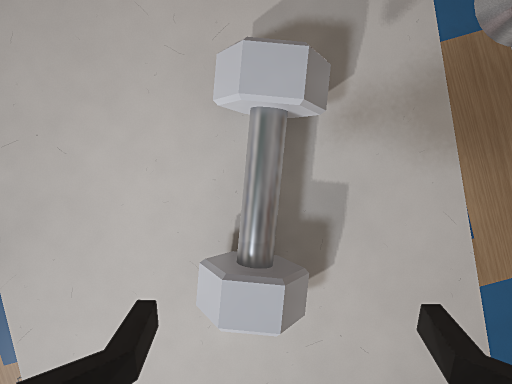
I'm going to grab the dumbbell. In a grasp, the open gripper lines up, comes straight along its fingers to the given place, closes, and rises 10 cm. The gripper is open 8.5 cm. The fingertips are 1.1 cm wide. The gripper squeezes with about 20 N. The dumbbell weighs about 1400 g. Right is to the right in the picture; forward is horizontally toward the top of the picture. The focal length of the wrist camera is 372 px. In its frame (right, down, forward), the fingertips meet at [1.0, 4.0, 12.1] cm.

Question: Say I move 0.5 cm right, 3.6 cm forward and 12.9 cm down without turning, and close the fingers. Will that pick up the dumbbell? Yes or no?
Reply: Yes

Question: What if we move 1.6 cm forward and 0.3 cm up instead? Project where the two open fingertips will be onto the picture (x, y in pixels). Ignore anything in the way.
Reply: [153, 269] and [424, 272]

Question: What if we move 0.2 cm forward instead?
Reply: [157, 307] and [418, 311]
